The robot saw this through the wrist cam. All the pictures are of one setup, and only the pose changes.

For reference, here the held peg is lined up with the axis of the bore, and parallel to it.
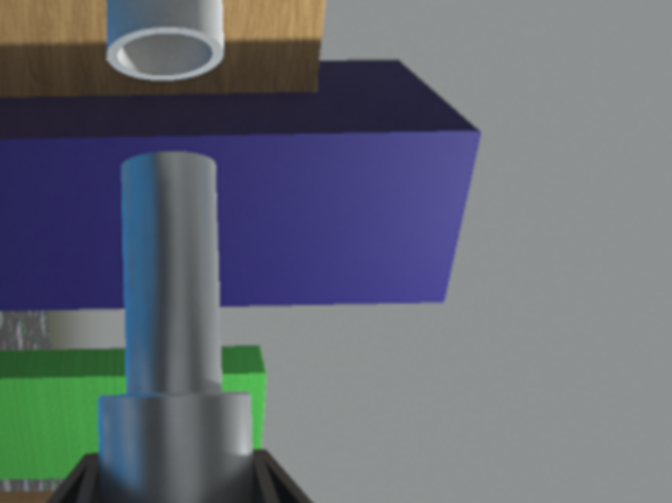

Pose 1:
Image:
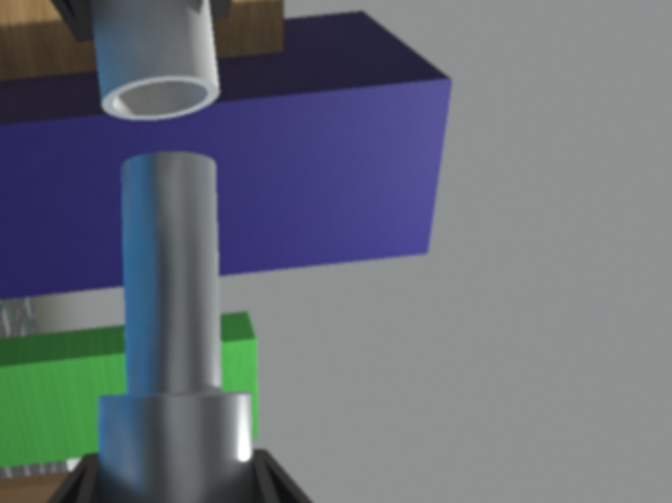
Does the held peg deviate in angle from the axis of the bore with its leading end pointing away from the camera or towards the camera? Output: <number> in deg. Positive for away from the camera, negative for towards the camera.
3
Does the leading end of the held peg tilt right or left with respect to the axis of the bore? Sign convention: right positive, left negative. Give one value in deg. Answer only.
5
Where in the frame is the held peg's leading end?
(168, 166)
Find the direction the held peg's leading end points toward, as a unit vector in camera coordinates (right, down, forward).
[-0.03, -1.00, 0.06]

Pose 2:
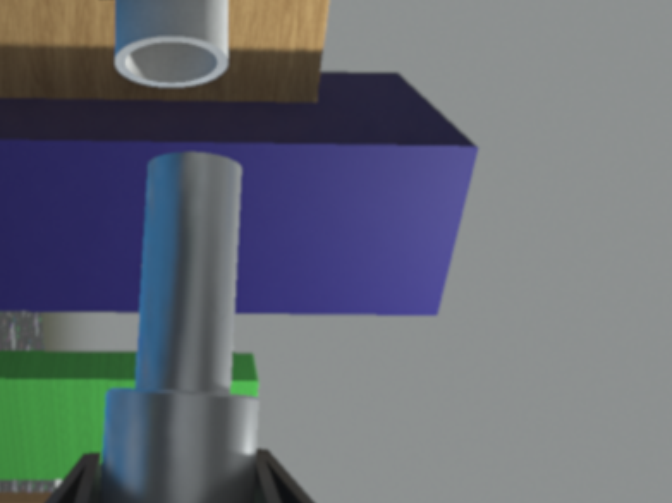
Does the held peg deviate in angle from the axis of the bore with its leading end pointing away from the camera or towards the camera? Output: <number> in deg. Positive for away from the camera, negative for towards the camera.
1
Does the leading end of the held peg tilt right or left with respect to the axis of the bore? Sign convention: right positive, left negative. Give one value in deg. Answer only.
3
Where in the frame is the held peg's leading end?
(194, 168)
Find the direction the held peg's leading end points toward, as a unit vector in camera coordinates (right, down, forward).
[0.06, -1.00, 0.08]

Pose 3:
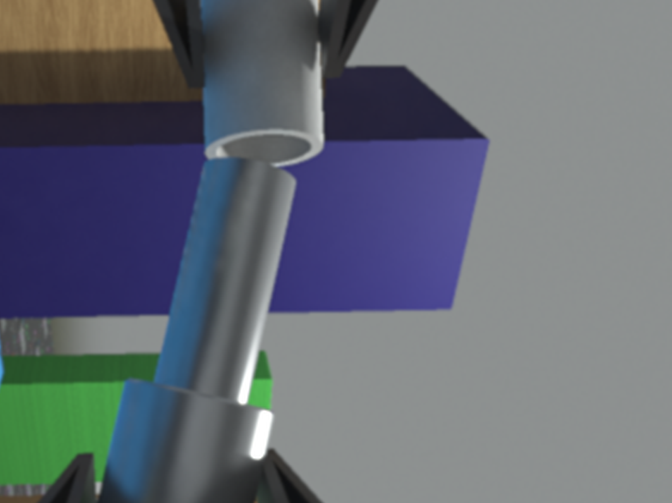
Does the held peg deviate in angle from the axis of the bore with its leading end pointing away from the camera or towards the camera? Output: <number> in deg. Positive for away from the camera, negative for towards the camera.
3
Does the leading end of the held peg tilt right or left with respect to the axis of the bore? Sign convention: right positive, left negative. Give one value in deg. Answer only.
14
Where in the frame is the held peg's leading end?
(249, 175)
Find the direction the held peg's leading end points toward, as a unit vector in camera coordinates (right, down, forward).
[0.22, -0.97, 0.07]
